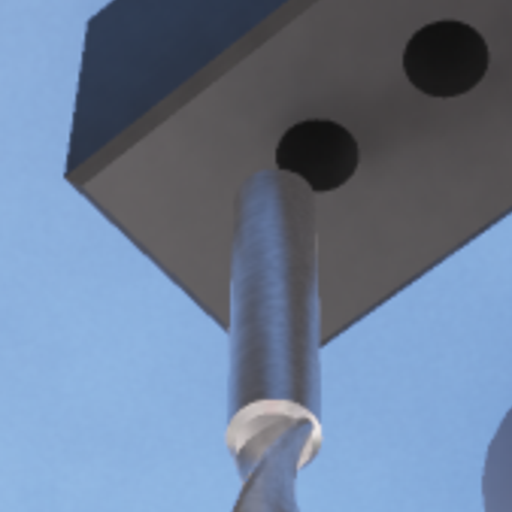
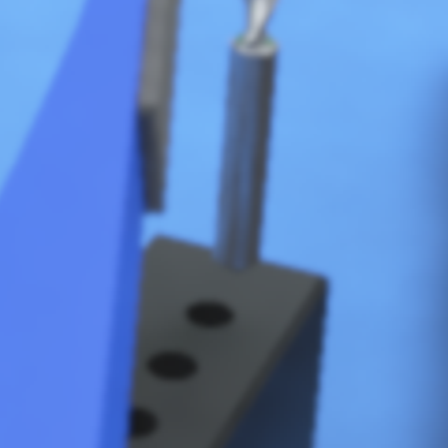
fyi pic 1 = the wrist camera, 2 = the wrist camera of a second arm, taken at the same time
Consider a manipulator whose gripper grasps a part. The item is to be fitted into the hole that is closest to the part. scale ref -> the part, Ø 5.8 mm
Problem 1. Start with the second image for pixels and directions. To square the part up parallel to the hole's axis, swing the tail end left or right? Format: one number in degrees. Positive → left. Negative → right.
0

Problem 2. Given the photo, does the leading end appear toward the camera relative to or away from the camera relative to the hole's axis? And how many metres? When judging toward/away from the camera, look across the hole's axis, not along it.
0.0014 m away
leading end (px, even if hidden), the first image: (275,201)
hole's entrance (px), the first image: (317,156)
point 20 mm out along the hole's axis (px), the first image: (321,308)
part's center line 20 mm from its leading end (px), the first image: (274,363)
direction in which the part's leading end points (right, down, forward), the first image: [0.00, -0.60, 0.80]
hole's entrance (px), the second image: (209,314)
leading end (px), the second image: (236,259)
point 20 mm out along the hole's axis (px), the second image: (221,162)
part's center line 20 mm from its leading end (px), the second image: (249,106)
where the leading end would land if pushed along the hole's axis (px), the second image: (232,309)
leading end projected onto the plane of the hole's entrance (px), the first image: (275,154)

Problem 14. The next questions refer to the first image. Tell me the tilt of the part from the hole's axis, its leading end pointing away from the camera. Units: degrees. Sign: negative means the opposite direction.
0
